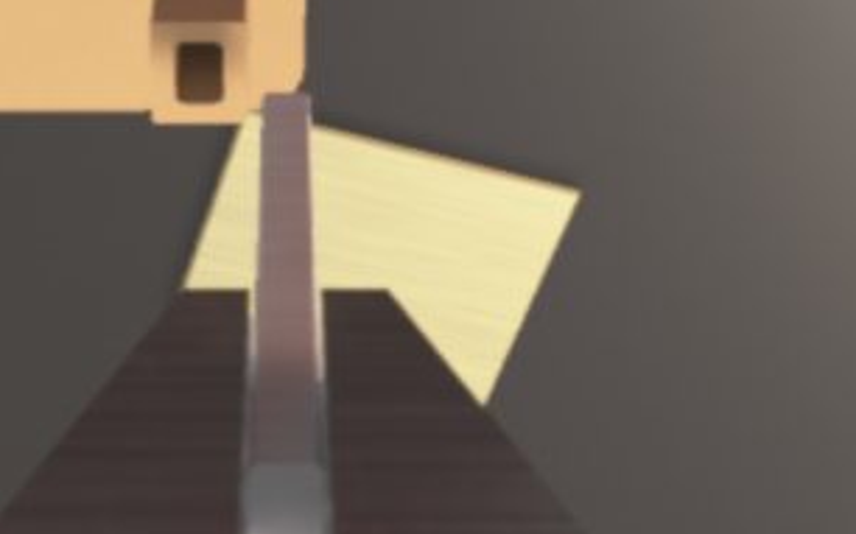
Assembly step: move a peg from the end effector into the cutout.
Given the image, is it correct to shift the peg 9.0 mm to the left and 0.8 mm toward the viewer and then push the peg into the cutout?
Not yet. Tilt the peg's back end 15° away from the viewer, pivoting on its tip. Then make that move, and slide it straight in.
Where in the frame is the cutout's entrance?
x=199, y=73
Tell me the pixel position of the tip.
x=285, y=125
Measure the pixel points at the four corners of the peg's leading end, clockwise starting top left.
x=261, y=91, x=309, y=91, x=309, y=158, x=262, y=158
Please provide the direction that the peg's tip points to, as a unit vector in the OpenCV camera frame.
[0.00, -0.21, 0.98]
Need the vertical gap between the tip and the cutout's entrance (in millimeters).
7.8 mm
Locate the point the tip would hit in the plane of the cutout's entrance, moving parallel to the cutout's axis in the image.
x=285, y=82
